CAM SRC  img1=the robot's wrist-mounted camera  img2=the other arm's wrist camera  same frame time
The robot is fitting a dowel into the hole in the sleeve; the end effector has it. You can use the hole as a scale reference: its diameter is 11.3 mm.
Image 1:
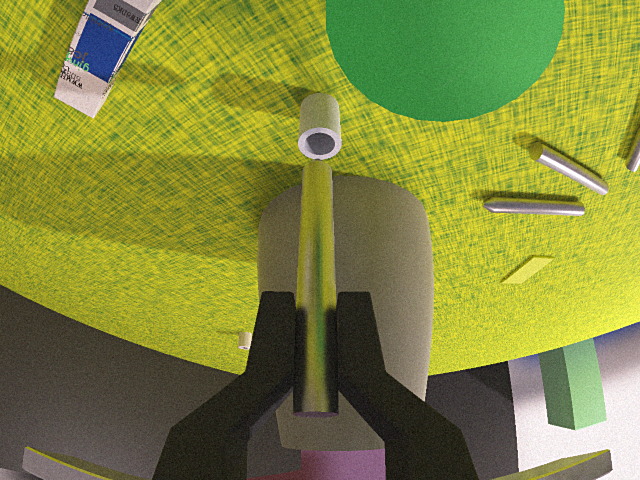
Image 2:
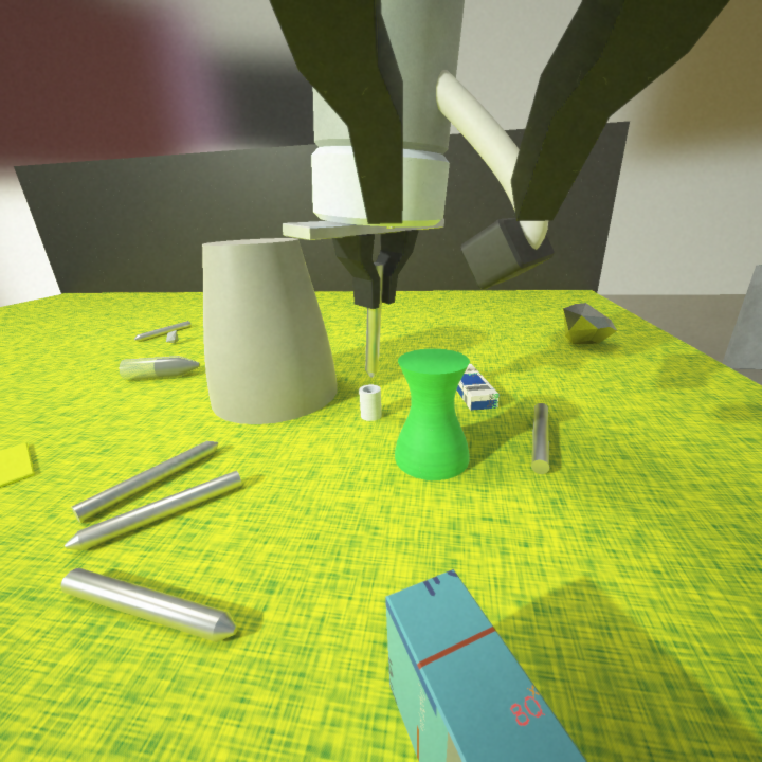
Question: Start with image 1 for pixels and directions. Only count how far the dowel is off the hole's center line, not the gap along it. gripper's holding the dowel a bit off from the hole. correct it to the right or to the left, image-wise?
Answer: to the right

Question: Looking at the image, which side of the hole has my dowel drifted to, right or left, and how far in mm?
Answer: Left, 0.9 mm

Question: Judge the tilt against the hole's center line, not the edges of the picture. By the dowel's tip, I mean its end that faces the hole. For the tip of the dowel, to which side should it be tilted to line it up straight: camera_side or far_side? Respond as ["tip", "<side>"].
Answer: ["tip", "camera_side"]

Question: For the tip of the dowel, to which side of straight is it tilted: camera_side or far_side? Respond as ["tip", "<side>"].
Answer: ["tip", "far_side"]

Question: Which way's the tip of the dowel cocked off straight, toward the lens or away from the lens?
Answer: Away

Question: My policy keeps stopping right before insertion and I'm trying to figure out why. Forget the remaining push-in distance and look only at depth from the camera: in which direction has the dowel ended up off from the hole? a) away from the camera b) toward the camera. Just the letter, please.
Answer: b

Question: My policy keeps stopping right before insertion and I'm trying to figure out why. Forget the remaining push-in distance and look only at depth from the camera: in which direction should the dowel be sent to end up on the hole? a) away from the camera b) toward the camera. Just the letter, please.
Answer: a

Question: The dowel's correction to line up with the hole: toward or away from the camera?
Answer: Away
